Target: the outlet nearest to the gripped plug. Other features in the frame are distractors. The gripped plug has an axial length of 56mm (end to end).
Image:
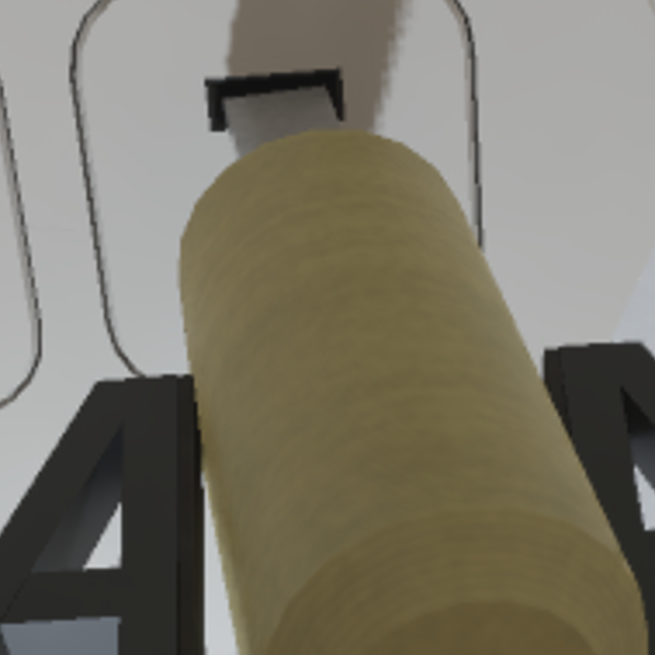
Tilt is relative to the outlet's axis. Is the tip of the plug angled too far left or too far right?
Too far left
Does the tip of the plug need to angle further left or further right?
Further right
